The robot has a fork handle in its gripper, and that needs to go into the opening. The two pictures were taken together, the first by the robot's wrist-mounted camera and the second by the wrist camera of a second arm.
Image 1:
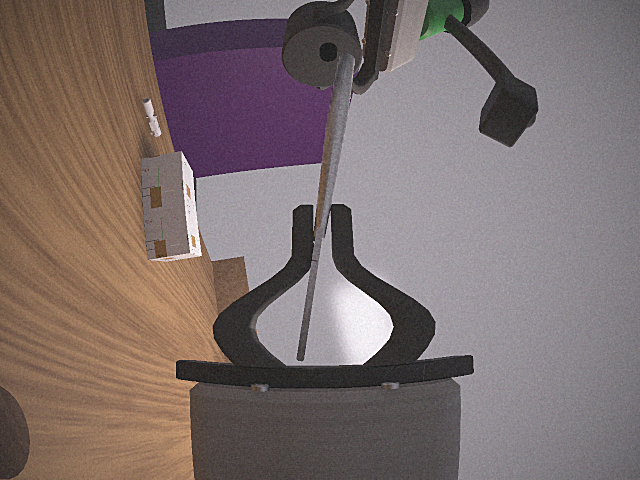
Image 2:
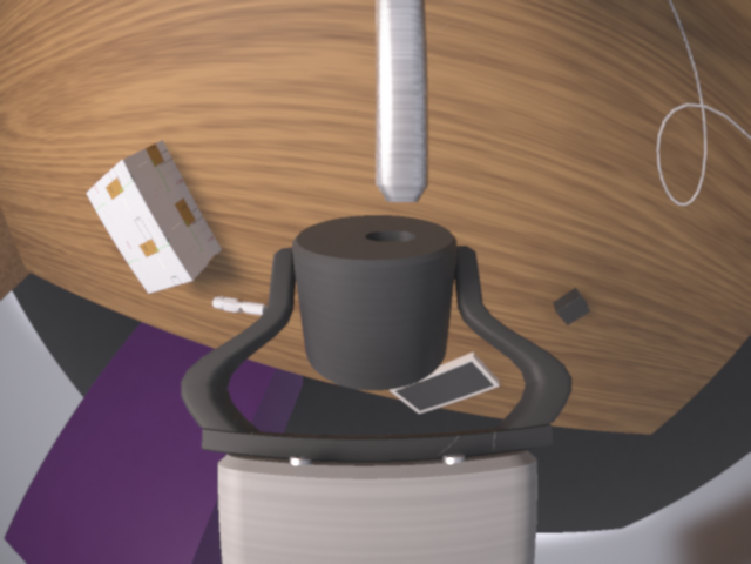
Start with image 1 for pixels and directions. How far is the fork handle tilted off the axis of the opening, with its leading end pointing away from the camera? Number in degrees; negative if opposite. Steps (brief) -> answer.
Leading end at [346, 59]
50 mm back along its center line: [337, 121]
If it were straight, that would be at [355, 122]
The difference has a component of 2.1 px towards the camera
At about 1.66 px/mm, that's 2.1 / 1.66 = 1.3 mm
Its rear end leans asin(1.3 / 50) = 1° that way, so its leading end points away from the camera
Answer: 1
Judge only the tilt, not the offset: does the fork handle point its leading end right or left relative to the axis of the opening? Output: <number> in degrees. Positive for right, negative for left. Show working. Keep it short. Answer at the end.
Leading end at [346, 59]
50 mm back along its center line: [337, 121]
If it were straight, that would be at [355, 122]
The difference has a component of 18.3 px left
At about 2.42 px/mm, that's 18.3 / 2.42 = 7.6 mm
Its rear end leans asin(7.6 / 50) = 9° that way, so its leading end points right
Answer: 9
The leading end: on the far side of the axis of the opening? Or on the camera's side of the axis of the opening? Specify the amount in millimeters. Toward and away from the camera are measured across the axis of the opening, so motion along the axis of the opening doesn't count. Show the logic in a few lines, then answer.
Image 1: leading end at [346, 59], opening at [328, 52]
Image 2: leading end at [402, 201], opening at [390, 236]
Let g be the gap along the axis, d the offset away from image 1's camera, and s the offset to the right in image 1
s ≈ 9.4 mm
In image 1 it looks 4.3 mm out along the axis: 0.52 g + 0.85 d - 0.04 s = 4.3
In image 2 it looks 8.1 mm out along the axis: 0.96 g - 0.05 d - 0.28 s = 8.1
Solving: g = 11.1 mm, d = -1.3 mm
Answer: 1.3 mm to the camera's side
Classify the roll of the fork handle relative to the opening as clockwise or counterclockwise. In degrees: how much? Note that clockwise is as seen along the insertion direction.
4° clockwise
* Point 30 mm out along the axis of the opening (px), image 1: [330, 82]
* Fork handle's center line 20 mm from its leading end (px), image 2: [402, 117]
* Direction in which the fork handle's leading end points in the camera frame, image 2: [0.00, 0.96, 0.29]
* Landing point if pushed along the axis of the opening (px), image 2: [401, 246]
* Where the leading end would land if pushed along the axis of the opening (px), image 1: [345, 49]
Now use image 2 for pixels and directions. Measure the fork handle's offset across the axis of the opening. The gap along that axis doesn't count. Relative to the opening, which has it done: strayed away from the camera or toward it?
toward
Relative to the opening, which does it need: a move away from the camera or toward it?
away
